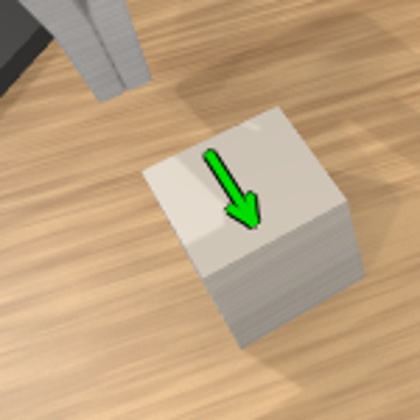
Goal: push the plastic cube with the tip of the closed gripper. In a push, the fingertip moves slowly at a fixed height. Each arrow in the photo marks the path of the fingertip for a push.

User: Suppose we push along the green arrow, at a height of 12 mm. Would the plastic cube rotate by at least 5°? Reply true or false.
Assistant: false
